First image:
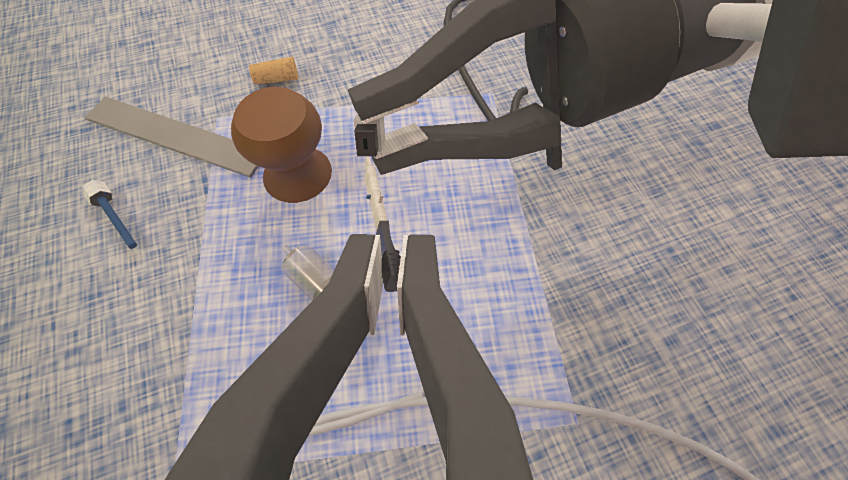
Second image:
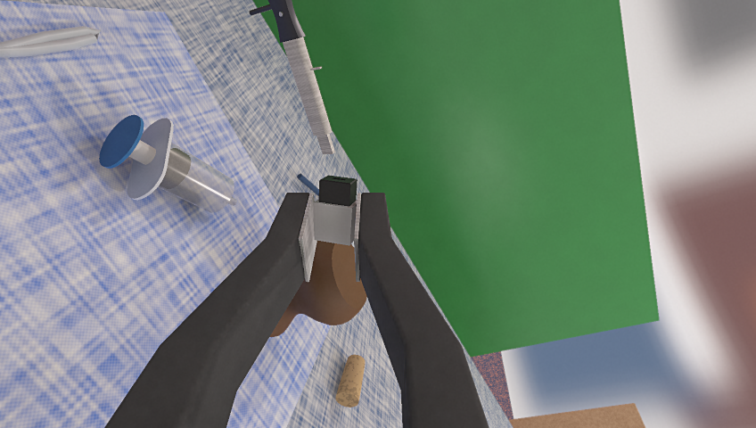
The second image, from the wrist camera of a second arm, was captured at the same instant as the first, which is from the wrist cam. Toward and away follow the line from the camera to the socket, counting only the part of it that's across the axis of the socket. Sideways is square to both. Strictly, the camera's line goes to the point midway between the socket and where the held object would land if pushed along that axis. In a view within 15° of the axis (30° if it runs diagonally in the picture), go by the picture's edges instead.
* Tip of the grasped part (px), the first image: (367,160)
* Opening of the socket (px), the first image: (365,144)
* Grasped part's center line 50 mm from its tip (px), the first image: (386,248)
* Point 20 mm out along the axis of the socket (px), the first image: (358,163)
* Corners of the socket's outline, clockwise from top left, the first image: (362,138), (366,138), (368,149), (363,149)
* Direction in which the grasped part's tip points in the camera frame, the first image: [-0.23, -0.75, 0.62]
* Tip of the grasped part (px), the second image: (328,153)
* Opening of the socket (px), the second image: (338,179)
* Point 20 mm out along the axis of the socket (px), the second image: (341,125)
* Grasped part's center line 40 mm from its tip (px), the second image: (292,38)
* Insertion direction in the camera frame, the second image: [-0.08, 0.95, 0.31]
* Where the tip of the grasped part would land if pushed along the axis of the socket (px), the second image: (327,178)
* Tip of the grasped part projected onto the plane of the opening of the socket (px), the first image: (370,151)
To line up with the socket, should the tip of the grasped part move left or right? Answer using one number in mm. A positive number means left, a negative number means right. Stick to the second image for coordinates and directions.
-4.1
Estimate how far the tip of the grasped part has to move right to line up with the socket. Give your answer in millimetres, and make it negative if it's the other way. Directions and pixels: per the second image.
+4.1
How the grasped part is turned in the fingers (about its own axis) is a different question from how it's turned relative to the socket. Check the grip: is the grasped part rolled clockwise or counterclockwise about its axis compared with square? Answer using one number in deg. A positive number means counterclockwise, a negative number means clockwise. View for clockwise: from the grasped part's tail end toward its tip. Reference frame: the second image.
-17
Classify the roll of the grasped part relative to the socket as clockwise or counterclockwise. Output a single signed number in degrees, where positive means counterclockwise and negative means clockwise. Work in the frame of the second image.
-15
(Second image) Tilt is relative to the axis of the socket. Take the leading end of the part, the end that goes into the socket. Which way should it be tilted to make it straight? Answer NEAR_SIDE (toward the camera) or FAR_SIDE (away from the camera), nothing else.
NEAR_SIDE
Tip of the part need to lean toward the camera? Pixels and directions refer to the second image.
Yes
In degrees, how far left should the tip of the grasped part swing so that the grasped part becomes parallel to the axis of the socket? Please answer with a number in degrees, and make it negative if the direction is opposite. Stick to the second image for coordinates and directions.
+19
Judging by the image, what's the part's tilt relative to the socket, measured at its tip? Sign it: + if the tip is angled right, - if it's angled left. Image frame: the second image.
19°
